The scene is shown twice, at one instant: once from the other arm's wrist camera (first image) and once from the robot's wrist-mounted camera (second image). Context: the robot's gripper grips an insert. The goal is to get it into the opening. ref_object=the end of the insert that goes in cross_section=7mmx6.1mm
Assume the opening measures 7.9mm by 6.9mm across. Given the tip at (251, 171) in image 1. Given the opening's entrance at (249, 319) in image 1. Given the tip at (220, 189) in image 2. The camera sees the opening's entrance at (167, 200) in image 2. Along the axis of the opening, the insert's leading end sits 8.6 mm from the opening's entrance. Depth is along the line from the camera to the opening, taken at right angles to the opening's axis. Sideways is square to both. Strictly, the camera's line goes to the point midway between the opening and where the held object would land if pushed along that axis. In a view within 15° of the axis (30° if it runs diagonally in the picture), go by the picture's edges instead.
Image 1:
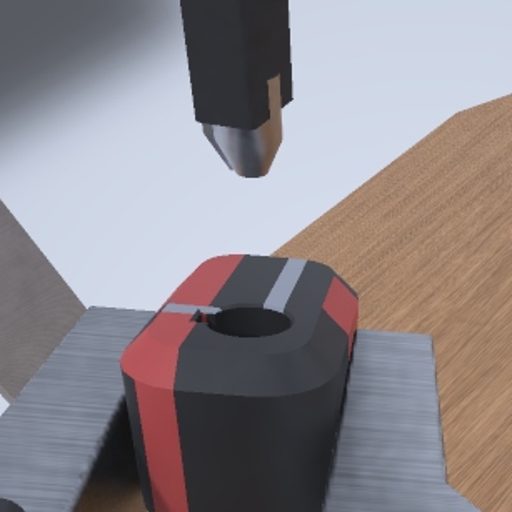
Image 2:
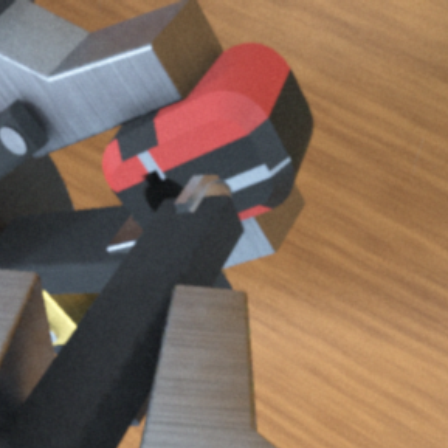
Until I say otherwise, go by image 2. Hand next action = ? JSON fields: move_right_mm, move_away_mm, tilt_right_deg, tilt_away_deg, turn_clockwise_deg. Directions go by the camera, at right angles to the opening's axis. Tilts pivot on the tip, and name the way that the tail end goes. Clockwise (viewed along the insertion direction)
{"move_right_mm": -5.5, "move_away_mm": 13.1, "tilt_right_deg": 5, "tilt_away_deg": -7, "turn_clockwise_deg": -11}
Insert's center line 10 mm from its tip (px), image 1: (241, 50)
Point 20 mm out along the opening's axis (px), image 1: (233, 46)
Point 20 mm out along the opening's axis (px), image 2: (118, 290)
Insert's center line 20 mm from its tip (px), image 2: (151, 297)
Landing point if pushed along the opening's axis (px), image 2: (238, 152)
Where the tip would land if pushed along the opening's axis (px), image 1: (256, 263)
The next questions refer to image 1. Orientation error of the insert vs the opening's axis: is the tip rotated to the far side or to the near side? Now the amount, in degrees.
8.1 degrees to the far side
